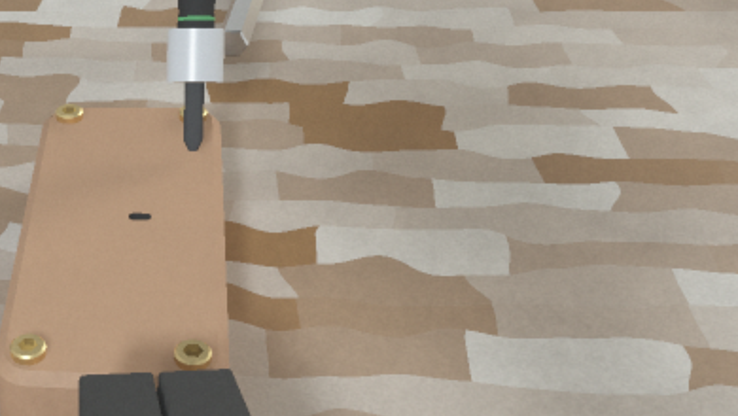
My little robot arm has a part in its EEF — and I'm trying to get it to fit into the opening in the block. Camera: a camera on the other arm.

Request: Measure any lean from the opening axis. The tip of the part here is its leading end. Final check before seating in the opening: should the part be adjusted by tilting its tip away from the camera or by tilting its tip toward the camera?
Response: It should be adjusted by tilting its tip 30° away from the camera.
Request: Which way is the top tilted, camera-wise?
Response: Away from the camera.
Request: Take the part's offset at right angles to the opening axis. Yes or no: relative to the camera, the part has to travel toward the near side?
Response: Yes
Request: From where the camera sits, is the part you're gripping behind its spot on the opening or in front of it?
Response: Behind
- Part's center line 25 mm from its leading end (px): x=196, y=15
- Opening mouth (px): x=139, y=216
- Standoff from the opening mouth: 1.8 mm
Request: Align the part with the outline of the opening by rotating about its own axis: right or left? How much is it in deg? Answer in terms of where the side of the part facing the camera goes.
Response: Hard to tell from this view: somewhere between 17° left and 20° right. I'd look again from closer, or from another side.
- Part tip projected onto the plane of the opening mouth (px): x=192, y=158
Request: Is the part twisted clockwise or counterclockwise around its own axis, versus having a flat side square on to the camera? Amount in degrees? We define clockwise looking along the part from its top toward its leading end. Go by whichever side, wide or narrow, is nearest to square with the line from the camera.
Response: Can't tell exactly from this view: somewhere between 6° clockwise and 30° counterclockwise. A closer look or another angle would help.
